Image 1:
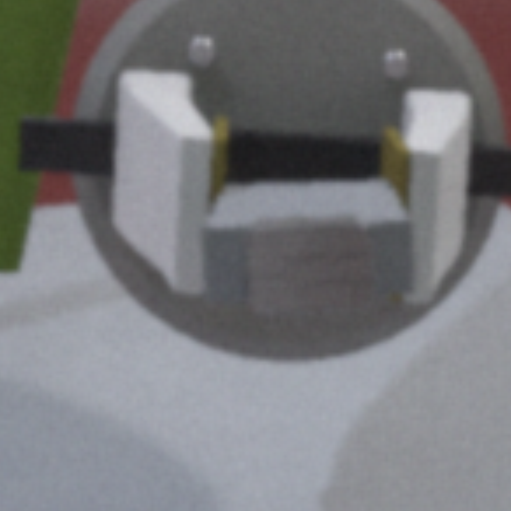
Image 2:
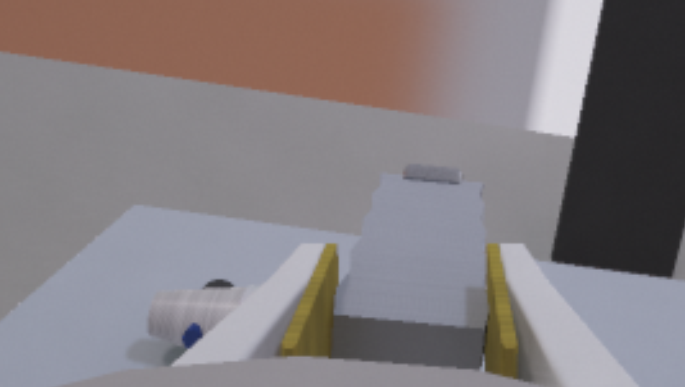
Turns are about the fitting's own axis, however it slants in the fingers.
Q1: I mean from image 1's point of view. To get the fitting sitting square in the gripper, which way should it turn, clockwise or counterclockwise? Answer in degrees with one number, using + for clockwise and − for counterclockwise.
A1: 5
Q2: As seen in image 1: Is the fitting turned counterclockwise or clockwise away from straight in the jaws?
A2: counterclockwise
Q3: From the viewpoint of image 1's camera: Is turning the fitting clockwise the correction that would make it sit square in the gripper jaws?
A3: yes
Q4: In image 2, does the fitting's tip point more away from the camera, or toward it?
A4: away
